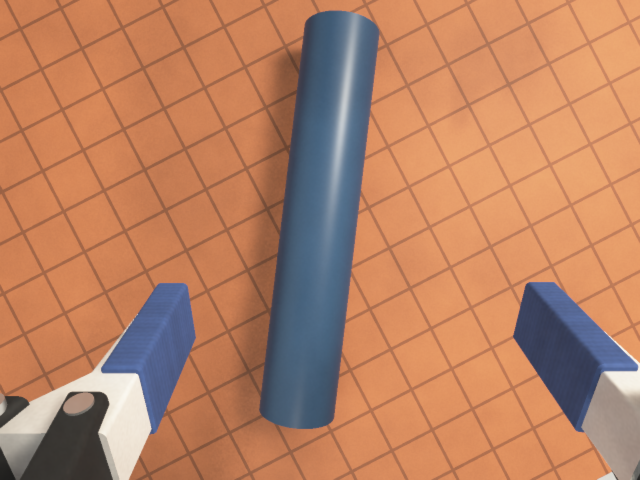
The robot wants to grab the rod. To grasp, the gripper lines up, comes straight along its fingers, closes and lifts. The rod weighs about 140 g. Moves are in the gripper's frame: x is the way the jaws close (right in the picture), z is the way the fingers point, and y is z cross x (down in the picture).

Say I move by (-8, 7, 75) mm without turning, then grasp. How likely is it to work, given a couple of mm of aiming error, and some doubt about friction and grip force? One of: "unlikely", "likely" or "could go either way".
likely

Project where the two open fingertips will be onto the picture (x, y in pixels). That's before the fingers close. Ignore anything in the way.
(223, 227) and (422, 227)

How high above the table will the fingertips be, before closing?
20 mm

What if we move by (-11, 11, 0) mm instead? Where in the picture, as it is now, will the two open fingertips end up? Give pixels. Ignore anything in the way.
(157, 344) and (470, 343)

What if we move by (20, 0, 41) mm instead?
(279, 245) and (523, 244)

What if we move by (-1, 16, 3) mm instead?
(200, 351) and (501, 350)

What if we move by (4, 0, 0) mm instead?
(206, 311) and (532, 310)
